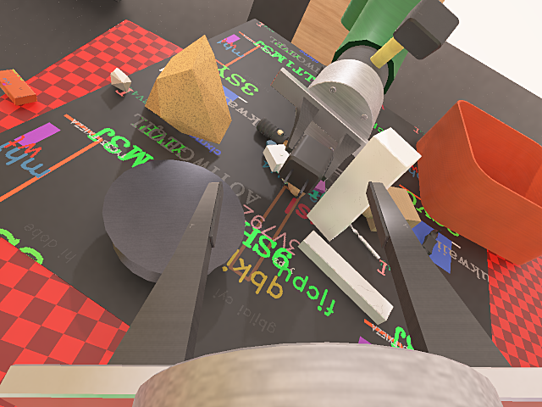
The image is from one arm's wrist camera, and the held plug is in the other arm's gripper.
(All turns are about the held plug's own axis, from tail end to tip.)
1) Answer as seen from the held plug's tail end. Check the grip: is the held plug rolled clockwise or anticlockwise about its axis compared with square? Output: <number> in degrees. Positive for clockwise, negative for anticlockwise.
8
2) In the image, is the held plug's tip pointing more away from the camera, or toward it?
toward
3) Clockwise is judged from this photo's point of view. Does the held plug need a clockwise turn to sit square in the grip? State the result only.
yes
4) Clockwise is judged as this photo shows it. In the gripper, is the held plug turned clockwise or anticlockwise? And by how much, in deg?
8 degrees anticlockwise
